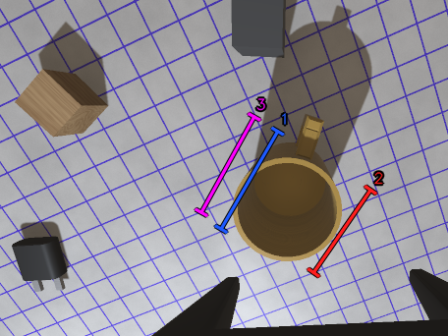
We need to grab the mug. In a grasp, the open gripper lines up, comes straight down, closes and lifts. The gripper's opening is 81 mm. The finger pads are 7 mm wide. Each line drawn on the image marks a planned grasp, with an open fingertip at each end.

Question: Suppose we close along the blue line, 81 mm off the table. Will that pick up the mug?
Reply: No.
